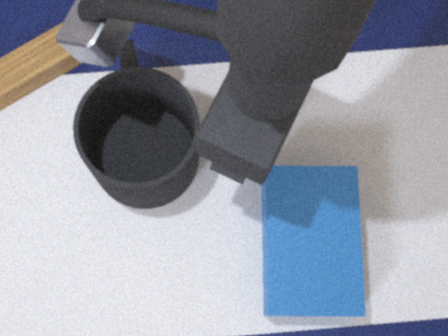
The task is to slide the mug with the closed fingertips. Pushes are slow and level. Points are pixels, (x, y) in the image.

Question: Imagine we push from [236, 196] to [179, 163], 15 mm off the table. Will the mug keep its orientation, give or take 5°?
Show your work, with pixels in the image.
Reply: In the image, it goes mostly left.
The center of mass is at [141, 138]. Projected to the push's height, it's at [143, 144].
The push's line passes through the center of mass.
Pushing left, through the center of mass, slides it with almost no turn.
Answer: Yes
